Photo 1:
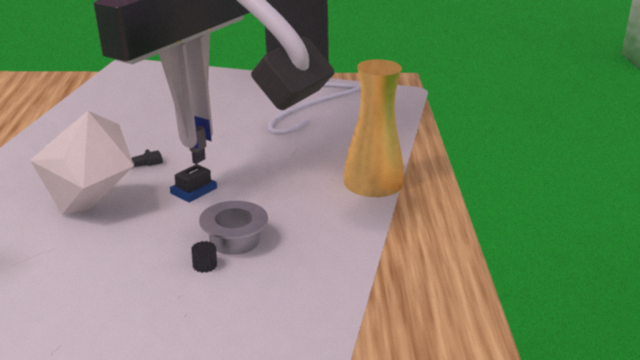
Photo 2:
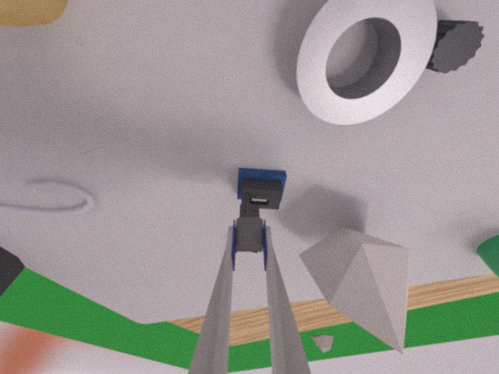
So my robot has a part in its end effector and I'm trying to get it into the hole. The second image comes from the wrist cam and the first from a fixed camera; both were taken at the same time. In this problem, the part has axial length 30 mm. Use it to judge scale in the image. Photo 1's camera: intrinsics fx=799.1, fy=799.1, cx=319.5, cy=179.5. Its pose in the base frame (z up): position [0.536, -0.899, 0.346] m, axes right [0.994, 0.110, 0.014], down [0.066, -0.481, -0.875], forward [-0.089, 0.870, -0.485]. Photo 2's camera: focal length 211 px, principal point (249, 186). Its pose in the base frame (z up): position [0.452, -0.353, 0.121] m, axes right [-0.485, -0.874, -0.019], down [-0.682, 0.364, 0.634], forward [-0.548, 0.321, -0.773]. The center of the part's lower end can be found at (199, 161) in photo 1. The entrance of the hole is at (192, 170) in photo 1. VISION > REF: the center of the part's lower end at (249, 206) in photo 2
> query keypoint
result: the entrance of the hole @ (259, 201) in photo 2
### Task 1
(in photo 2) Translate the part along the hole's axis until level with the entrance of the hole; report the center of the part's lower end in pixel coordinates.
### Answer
(249, 199)
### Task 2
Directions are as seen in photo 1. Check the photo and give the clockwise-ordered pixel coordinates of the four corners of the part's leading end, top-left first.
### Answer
(192, 163), (201, 157), (205, 159), (196, 164)
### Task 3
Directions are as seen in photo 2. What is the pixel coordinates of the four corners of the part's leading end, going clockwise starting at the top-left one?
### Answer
(239, 204), (259, 204), (259, 209), (240, 209)
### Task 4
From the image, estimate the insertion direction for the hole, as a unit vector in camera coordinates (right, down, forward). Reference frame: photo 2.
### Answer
[0.02, -0.63, 0.77]
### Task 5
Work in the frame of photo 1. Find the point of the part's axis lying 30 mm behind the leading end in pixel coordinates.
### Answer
(196, 129)
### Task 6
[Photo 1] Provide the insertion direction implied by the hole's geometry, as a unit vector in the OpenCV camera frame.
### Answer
[-0.01, 0.87, 0.48]
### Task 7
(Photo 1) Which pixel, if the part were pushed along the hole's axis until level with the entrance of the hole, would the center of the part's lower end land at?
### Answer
(199, 167)
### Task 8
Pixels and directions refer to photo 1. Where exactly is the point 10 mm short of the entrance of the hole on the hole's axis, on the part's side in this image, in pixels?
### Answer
(192, 159)
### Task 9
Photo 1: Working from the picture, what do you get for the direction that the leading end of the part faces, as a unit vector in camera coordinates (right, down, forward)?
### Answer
[-0.01, 0.87, 0.50]
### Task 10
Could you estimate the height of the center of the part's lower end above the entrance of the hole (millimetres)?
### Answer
6.7 mm
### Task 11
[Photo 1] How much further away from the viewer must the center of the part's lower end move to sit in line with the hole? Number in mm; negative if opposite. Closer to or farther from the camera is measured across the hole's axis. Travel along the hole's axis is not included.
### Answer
-3.0
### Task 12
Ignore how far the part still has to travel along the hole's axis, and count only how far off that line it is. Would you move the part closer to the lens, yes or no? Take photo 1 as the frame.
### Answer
Yes
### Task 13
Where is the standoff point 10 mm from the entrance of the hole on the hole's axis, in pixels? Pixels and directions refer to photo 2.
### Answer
(259, 213)
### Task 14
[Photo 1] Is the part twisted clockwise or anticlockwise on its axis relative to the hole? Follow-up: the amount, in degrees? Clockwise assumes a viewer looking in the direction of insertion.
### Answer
Anticlockwise, 4°
